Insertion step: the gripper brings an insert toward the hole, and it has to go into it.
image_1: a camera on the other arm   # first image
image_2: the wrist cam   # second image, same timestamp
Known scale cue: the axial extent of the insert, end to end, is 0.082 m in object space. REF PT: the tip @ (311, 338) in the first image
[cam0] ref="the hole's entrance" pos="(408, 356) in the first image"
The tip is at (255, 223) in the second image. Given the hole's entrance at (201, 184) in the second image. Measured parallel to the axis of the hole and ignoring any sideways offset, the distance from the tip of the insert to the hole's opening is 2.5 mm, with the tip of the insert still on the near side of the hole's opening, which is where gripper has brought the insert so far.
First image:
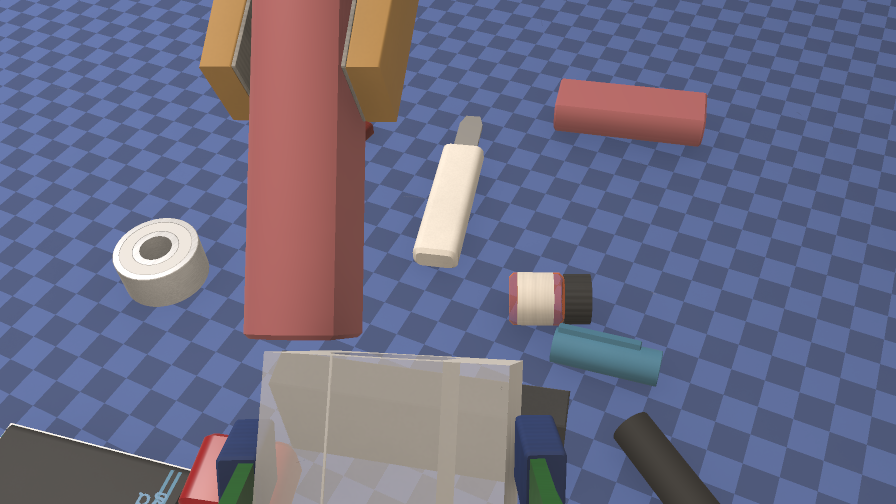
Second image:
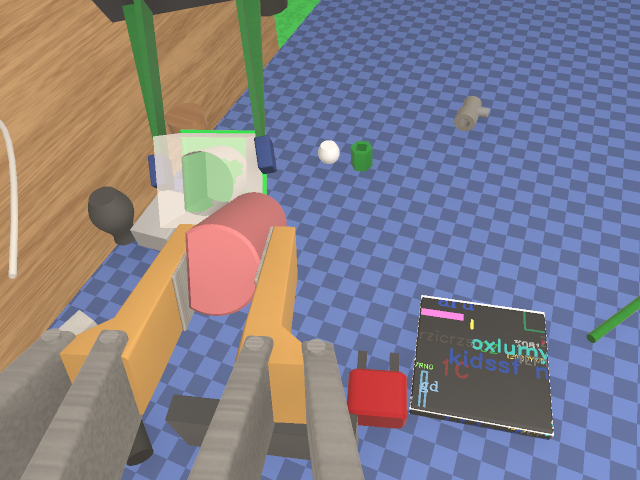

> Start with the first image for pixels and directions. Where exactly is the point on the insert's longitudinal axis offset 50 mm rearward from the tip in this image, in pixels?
(316, 123)

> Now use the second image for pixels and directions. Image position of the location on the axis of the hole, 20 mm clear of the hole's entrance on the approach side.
(187, 190)

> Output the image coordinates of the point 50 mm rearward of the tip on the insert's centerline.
(233, 248)

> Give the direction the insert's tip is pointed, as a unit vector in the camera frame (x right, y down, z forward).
[0.03, -0.22, 0.97]

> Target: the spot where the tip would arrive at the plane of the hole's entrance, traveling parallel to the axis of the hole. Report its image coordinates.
(256, 222)

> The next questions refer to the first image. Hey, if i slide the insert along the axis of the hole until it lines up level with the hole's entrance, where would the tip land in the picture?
(311, 349)

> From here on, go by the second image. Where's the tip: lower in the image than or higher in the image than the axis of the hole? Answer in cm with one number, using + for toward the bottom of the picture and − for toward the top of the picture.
1.8

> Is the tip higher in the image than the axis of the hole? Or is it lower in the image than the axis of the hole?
lower

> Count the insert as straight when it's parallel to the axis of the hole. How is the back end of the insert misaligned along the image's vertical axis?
Tilted up

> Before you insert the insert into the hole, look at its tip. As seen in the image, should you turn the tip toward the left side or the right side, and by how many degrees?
The right side, 2 degrees

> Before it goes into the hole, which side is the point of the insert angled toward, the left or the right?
It's angled toward the left.

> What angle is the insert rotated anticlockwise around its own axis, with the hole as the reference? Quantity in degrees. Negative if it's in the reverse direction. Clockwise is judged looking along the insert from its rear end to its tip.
0

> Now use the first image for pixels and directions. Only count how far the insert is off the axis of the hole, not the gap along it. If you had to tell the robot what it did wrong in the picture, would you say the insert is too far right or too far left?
I'd say it's too far left.

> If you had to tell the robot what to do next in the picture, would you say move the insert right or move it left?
I'd say move it right.
